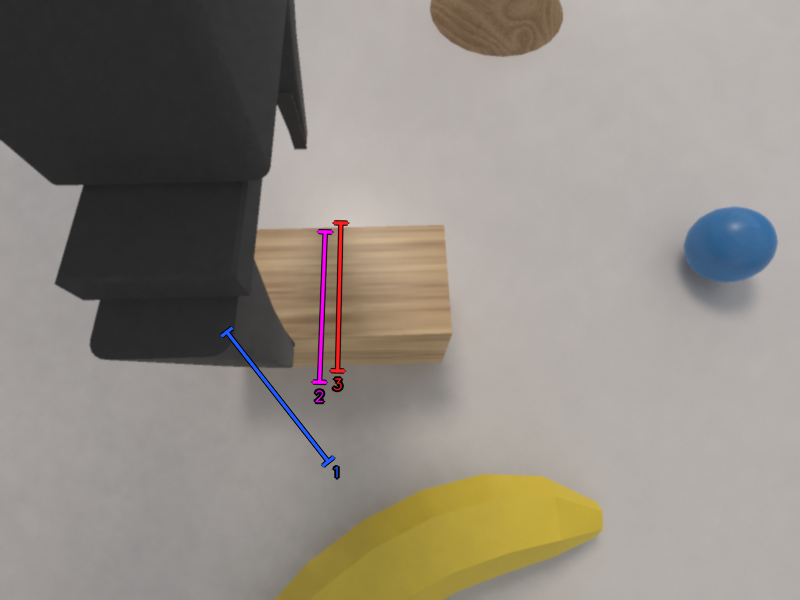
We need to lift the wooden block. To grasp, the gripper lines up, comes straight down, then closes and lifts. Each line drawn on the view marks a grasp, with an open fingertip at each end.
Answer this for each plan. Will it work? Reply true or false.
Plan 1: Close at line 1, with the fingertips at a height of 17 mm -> false
